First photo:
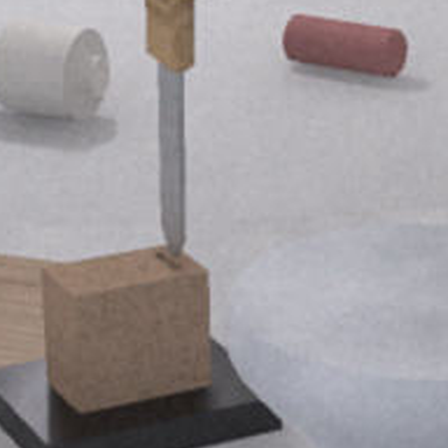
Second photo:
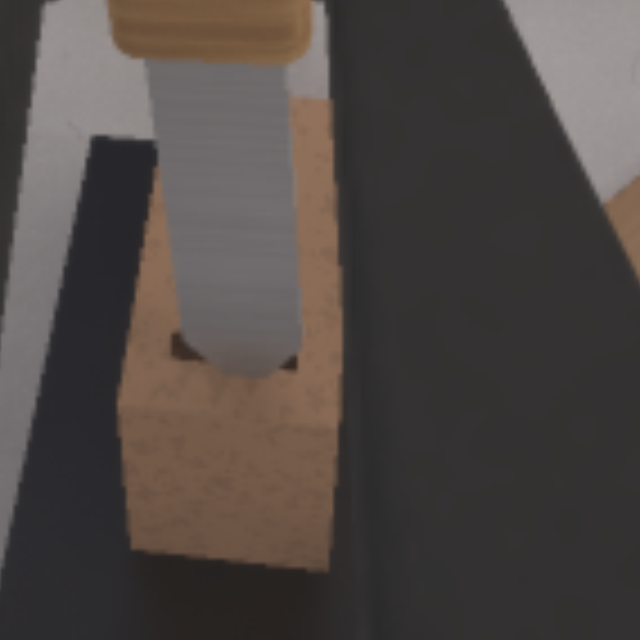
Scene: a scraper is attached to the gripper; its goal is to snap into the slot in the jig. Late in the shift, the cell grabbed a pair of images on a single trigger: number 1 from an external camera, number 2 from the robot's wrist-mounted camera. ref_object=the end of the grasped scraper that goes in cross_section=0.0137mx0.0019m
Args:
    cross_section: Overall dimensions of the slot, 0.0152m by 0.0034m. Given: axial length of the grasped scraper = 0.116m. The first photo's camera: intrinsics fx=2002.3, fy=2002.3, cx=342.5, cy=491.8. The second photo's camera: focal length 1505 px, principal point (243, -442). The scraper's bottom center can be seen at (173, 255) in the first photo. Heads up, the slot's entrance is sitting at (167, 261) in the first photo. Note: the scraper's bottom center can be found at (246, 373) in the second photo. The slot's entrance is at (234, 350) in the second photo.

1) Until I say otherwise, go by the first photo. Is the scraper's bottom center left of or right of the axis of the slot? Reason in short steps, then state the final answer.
Bottom at (173, 255), slot at (167, 261)
Gap along the axis ≈ 0.6 mm
Pushed straight in, it lands at (173, 257)
Its miss has a component of 6.0 px right
Scale that way ≈ 3.32 px/mm
Offset = 6.0 / 3.32 = 1.8 mm
Answer: Right
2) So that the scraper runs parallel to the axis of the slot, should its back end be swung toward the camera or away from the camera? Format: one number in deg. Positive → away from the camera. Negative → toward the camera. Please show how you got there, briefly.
If it were straight, the scraper would be seen about 69° from end-on
It's seen about 65° from end-on
Its back end leans 69 - 65 = 4° toward the camera, so its bottom points away from the camera
Answer: +4
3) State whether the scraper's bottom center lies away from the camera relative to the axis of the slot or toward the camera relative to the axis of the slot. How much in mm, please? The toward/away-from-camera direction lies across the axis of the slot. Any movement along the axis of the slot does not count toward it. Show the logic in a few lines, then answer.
The first photo: bottom at (173, 255), slot at (167, 261)
The second photo: bottom at (246, 373), slot at (234, 350)
Let g be the gap along the axis, d the offset away from the first photo's camera, and s the offset to the right in the first photo
s ≈ 1.8 mm
In the first photo it looks 1.6 mm out along the axis: 0.93 g + 0.37 d = 1.6
In the second photo it looks 1.5 mm across the axis (right is positive): 0.86 d - 0.51 s = 1.5
Solving: g = 0.6 mm, d = 2.8 mm
Answer: Away, 2.8 mm
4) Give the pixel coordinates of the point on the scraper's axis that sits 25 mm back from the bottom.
(172, 178)
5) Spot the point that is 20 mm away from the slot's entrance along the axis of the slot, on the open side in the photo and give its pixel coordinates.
(166, 198)
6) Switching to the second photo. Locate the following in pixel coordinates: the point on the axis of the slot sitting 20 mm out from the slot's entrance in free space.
(233, 257)
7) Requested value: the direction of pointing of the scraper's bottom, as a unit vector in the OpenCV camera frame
[0.05, 0.83, 0.55]
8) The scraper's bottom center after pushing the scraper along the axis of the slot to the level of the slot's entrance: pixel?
(246, 376)
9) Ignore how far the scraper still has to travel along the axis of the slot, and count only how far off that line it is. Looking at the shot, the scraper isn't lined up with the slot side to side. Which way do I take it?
Left
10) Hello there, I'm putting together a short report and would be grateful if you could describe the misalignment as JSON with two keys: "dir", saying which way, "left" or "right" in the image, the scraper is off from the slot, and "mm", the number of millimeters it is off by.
{"dir": "right", "mm": 1.5}
